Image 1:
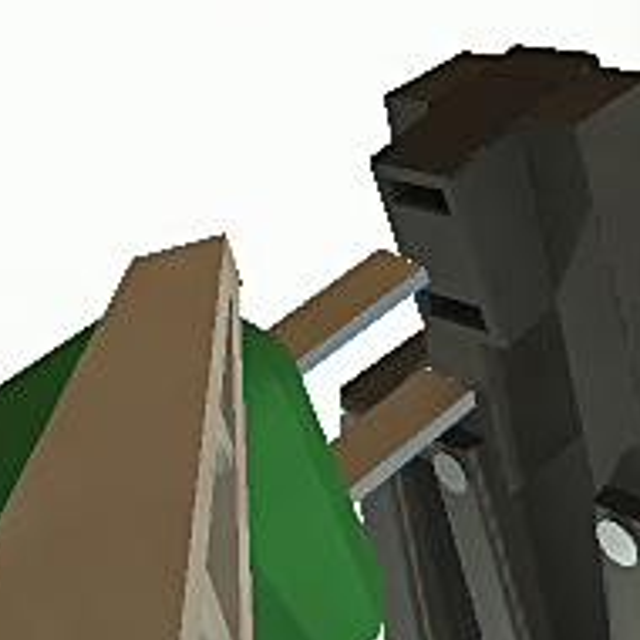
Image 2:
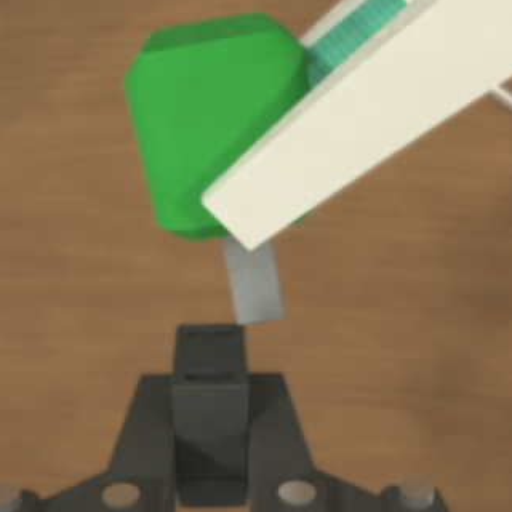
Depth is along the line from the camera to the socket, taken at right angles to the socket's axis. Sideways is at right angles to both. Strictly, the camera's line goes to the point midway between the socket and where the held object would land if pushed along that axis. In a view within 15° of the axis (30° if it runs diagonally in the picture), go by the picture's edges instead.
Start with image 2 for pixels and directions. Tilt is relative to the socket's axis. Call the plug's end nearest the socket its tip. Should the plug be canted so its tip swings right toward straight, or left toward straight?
Left
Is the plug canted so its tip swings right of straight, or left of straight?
Right
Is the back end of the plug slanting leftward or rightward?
It slants leftward.
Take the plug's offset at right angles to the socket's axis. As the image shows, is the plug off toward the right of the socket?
Yes
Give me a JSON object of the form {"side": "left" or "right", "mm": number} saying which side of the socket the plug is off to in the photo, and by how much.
{"side": "right", "mm": 7.2}
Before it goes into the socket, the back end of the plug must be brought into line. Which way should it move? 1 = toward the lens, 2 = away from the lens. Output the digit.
2
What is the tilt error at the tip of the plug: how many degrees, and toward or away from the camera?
2° away from the camera
